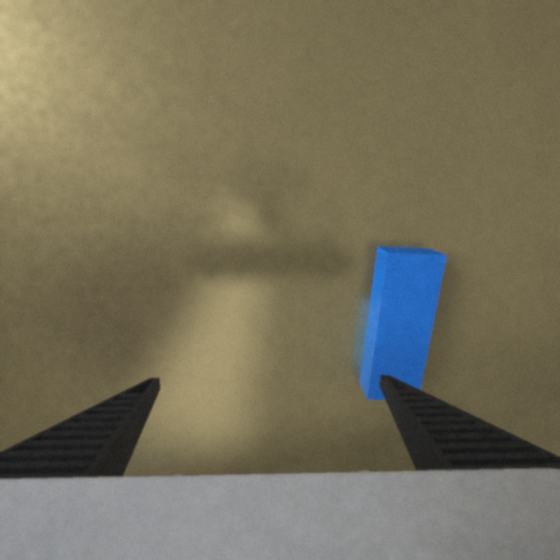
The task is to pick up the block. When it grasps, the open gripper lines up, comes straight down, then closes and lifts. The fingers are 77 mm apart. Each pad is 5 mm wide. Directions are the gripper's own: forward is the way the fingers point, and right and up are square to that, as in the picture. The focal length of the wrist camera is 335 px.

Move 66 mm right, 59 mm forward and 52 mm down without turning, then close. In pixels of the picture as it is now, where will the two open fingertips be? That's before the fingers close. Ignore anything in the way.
(319, 400) and (453, 398)

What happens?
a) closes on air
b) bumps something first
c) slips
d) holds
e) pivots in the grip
a
